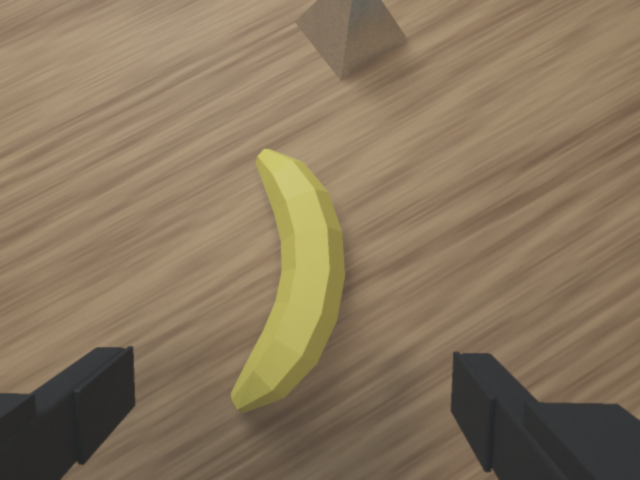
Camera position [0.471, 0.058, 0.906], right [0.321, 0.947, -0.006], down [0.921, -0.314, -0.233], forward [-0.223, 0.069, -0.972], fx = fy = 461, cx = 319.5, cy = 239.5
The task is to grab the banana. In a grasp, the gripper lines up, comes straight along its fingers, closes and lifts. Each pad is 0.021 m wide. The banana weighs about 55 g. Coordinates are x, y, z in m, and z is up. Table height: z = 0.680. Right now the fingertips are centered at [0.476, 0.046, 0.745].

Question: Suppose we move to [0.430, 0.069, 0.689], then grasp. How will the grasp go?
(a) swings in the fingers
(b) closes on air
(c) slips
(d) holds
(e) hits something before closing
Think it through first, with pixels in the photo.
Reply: Open fingertips: [206, 259] and [427, 262]
Their height above the table: 0.009 m
Way in: clear.
The fingers overlap it by 0.022 m from their tips.
Width at the pads: 0.030 m
Once gripped, the pads press on it about 5° from head-on.
Weight: about 55 g
Center of mass: [297, 272]
The pads can hold that.
Answer: d
